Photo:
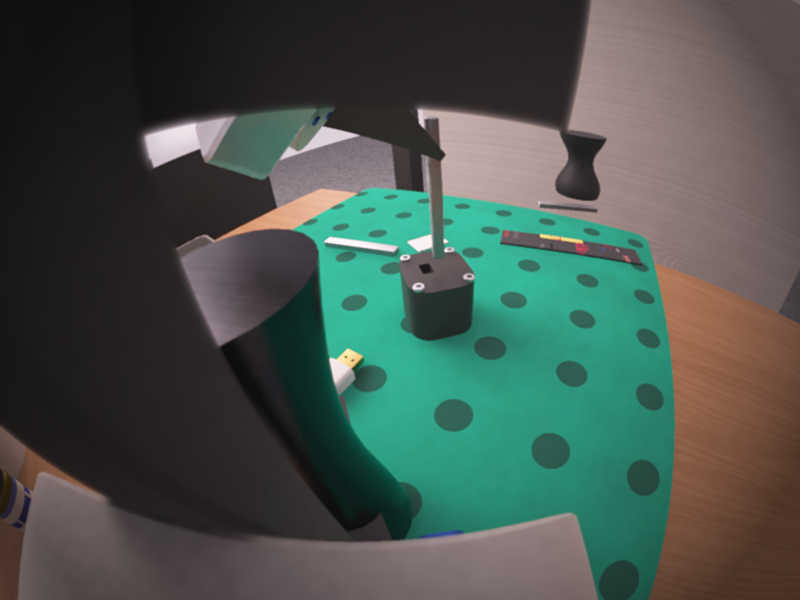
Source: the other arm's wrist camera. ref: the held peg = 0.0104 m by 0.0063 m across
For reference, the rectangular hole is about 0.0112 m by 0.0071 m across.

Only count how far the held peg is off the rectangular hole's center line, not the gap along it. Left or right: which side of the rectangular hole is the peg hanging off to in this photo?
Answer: right
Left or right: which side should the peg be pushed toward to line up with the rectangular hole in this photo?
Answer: left
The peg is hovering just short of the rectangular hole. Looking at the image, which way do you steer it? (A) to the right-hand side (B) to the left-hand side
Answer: B
